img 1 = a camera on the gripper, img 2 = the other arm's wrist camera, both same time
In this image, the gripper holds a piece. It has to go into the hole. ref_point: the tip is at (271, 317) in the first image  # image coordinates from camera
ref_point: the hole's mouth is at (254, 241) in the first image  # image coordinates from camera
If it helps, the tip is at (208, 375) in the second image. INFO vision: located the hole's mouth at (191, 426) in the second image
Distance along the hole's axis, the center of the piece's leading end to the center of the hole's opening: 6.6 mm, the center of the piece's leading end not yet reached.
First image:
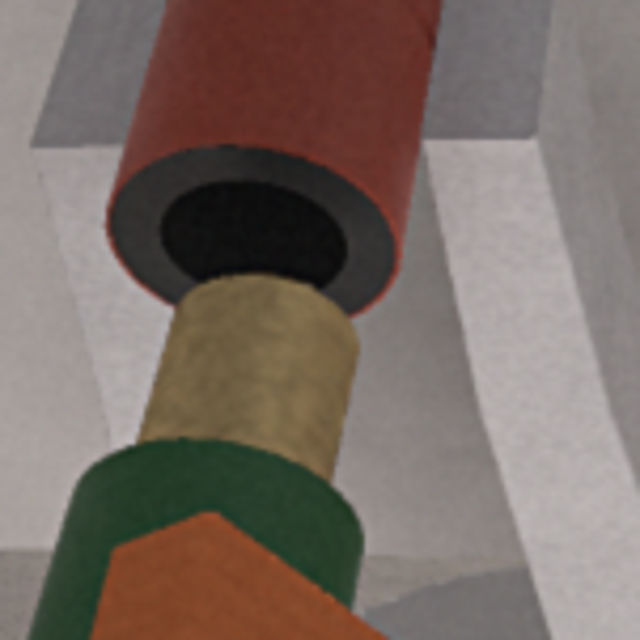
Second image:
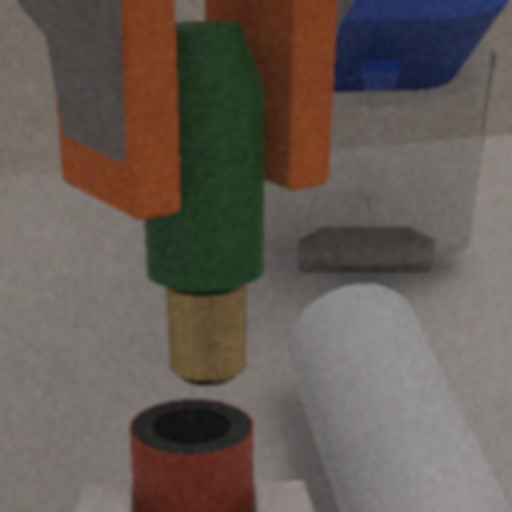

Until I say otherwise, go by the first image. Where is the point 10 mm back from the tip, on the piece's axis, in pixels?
(234, 464)

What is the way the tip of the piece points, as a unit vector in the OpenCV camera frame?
[0.03, -0.67, 0.75]

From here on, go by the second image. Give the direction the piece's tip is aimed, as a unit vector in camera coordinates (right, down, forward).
[0.04, 0.86, 0.50]

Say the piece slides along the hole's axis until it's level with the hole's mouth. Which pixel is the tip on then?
(209, 421)

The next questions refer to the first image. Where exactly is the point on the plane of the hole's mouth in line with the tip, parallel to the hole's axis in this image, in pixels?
(291, 225)

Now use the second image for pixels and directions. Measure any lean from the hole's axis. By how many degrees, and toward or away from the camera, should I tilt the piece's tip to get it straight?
2 degrees, away from the camera.

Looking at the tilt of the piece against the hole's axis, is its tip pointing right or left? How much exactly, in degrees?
right, 1°

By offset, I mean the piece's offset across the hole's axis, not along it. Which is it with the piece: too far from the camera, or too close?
Too far from the camera, 1 mm.

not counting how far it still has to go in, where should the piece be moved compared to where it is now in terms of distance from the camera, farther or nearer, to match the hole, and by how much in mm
nearer, 1 mm

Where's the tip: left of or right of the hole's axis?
right

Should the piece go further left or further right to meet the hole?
left

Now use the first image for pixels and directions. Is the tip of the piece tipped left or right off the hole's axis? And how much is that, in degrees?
right, 2°
